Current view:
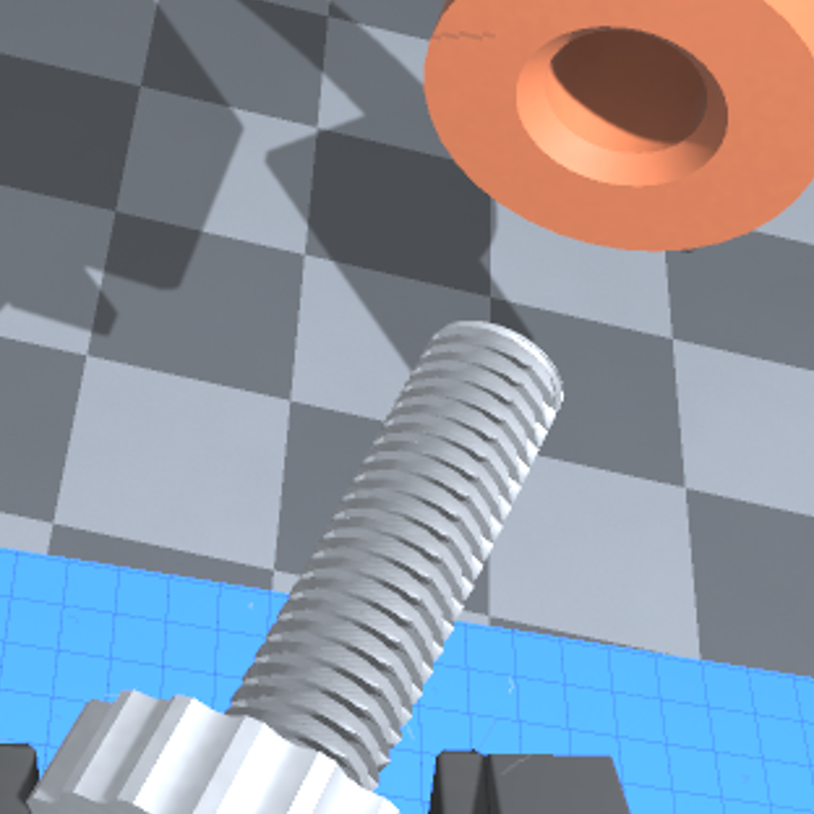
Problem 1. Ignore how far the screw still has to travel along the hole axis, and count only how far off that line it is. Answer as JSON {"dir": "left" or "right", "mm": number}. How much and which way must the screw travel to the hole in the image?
{"dir": "right", "mm": 2.4}
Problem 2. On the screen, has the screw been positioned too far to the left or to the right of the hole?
It has been positioned too far to the left.
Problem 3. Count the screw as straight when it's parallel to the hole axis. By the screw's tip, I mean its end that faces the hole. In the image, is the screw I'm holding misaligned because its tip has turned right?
Yes
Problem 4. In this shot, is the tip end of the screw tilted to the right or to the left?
It's tilted to the right.
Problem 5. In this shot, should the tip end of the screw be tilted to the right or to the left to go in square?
It should be tilted to the left.
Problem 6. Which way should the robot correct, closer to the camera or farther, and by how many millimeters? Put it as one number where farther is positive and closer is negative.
-6.5 mm
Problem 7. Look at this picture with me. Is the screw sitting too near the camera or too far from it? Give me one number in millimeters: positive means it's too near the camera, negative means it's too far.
-6.5 mm
